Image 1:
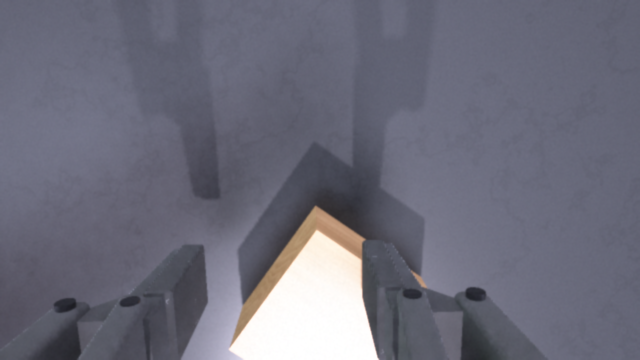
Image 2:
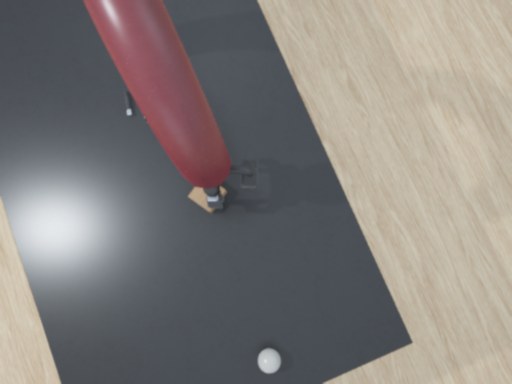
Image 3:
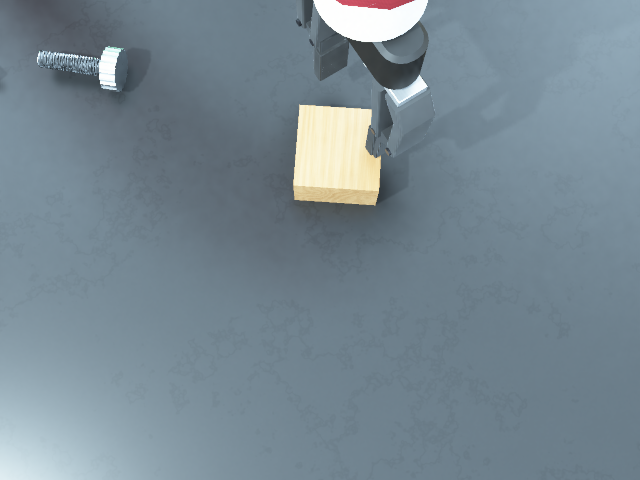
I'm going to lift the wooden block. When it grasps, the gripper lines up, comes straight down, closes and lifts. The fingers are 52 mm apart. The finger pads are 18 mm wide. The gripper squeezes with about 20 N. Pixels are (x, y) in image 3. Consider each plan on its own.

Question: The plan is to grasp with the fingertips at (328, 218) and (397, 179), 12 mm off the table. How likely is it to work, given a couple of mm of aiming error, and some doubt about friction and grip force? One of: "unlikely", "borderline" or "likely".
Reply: unlikely

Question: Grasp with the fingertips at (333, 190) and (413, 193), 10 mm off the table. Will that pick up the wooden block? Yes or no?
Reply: No
